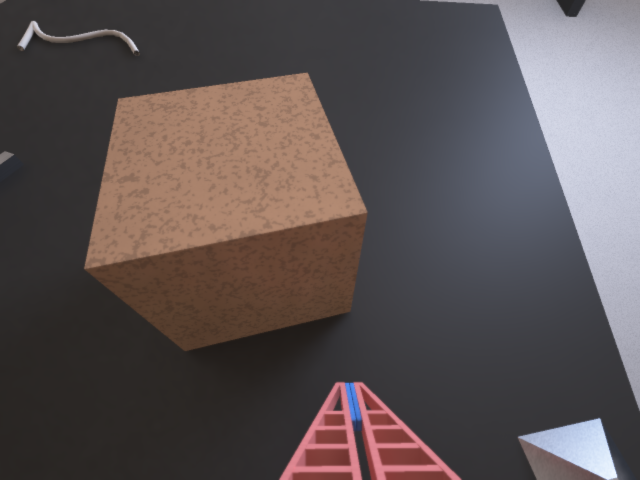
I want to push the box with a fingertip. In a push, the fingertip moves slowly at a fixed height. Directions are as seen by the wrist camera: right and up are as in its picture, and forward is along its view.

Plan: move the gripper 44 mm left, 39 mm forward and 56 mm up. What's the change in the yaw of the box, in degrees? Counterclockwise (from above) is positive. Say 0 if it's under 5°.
0

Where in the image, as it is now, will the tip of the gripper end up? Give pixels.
(261, 251)

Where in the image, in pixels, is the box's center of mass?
(244, 214)

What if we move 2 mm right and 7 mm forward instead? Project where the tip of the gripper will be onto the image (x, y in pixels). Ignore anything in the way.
(353, 380)

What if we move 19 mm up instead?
(349, 341)

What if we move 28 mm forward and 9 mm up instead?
(344, 344)

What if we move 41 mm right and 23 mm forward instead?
(429, 364)
